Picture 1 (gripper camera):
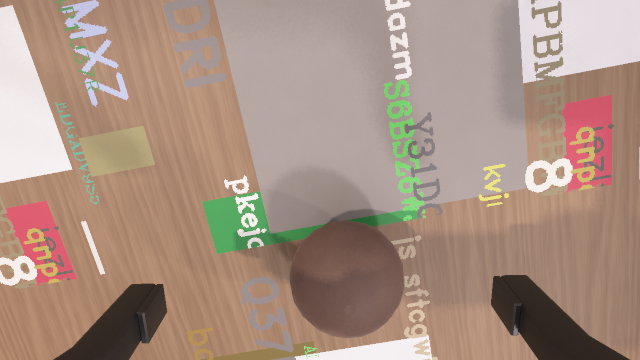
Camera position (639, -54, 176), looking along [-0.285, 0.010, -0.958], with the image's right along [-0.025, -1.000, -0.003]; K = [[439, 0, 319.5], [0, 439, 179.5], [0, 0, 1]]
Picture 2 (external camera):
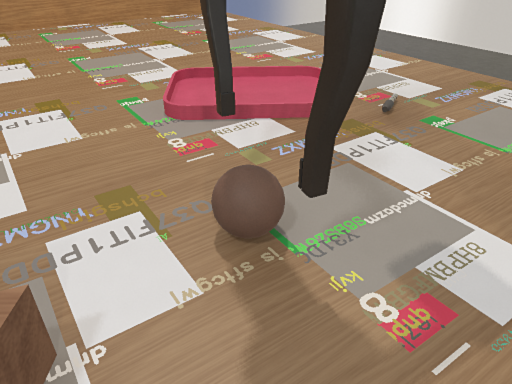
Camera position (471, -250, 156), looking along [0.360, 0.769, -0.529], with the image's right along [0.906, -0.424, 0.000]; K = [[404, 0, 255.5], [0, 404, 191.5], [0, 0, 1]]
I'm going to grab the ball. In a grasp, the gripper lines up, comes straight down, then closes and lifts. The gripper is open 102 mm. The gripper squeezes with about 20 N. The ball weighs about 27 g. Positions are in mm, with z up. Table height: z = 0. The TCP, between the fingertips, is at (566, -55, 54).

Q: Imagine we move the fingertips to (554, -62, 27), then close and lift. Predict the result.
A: It's held firmly, and lifts cleanly.

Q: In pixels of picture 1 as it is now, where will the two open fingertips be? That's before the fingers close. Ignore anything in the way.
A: (213, 286) and (481, 280)

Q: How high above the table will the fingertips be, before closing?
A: 27 mm

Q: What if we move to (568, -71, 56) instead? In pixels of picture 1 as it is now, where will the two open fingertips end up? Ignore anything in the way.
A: (214, 295) and (547, 287)

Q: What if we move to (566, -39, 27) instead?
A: (149, 259) and (423, 252)

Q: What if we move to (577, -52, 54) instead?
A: (152, 267) and (486, 259)
